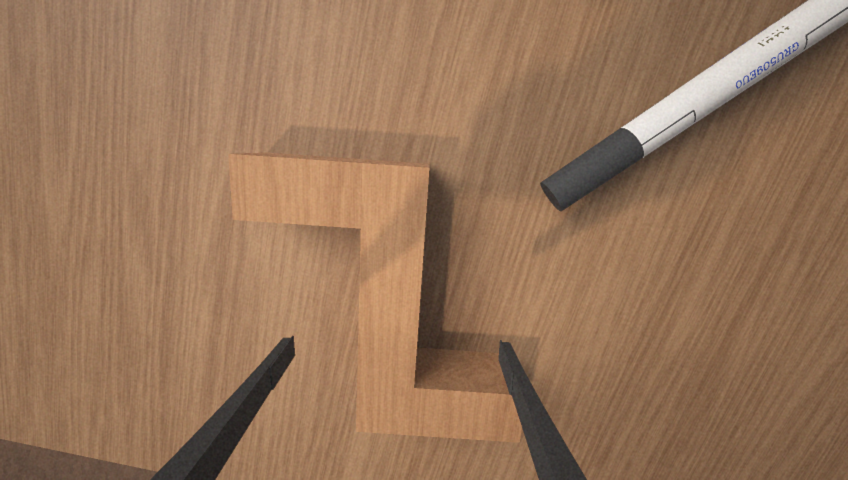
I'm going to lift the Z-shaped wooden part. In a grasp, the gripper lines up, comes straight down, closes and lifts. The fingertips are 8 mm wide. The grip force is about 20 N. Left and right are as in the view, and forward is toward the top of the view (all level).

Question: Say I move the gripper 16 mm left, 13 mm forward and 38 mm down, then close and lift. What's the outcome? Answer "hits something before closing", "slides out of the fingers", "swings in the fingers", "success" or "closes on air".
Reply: success

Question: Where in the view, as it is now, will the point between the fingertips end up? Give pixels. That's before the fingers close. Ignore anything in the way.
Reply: [367, 274]

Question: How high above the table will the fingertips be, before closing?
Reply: 22 mm
